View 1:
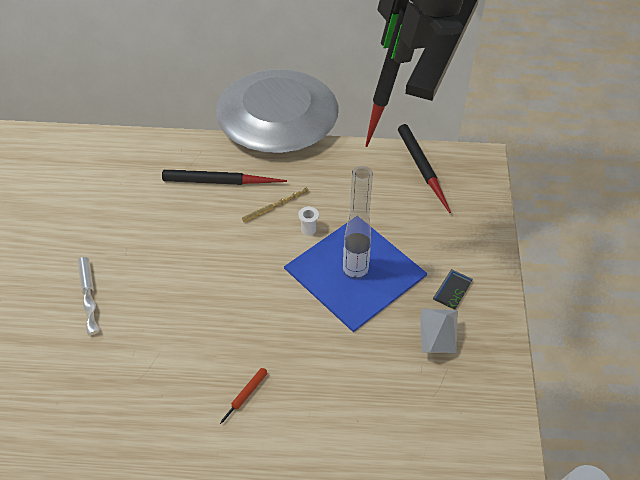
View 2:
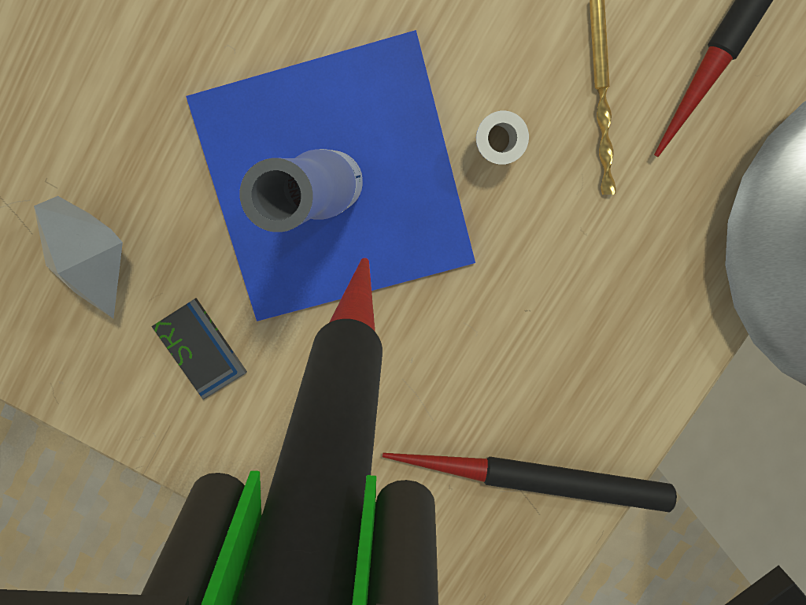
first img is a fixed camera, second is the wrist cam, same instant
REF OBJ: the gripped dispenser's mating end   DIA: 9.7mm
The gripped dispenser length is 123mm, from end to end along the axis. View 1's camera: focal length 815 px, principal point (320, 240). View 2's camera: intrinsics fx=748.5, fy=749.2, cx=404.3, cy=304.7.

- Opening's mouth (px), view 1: (362, 173)
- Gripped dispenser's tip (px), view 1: (366, 146)
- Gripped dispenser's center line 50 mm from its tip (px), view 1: (382, 95)
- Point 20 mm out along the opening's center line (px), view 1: (363, 155)
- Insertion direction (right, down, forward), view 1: [-0.01, 0.63, 0.78]
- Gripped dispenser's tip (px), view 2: (364, 262)
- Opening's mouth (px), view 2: (276, 195)
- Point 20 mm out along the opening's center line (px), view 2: (258, 199)
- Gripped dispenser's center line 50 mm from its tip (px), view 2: (344, 365)
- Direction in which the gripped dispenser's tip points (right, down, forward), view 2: [0.02, -0.39, 0.92]
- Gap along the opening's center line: 5.7 mm
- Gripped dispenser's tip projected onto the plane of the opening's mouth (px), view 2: (366, 258)
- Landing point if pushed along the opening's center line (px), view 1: (366, 151)
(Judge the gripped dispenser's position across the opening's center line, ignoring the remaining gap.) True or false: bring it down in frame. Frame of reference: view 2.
False
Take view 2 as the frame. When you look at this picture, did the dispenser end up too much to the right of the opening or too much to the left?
right
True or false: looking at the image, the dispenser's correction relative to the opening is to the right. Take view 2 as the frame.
False
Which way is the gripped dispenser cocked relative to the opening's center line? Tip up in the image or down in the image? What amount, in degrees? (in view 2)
Up, 12°
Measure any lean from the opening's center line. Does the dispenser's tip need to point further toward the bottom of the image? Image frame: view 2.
Yes
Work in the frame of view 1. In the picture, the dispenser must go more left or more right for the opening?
More left
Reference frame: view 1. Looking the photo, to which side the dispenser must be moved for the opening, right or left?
Left
